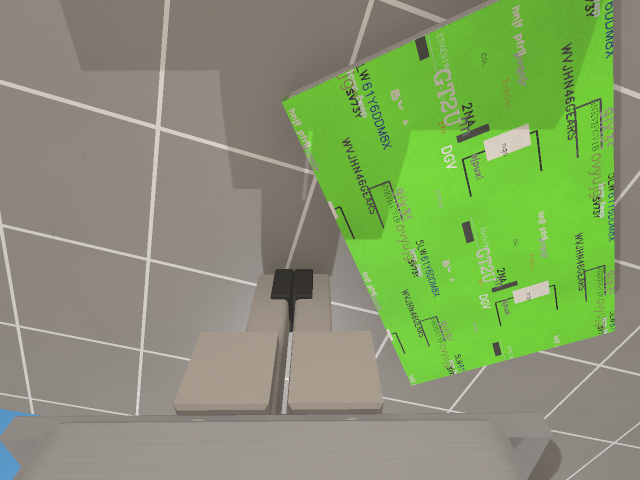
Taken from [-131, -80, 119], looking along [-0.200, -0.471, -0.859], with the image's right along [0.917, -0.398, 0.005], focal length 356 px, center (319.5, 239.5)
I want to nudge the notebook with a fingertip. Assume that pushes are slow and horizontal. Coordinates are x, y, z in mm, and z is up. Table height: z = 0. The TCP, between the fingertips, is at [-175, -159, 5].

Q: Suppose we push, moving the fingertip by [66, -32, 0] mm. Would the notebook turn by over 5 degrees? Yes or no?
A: Yes
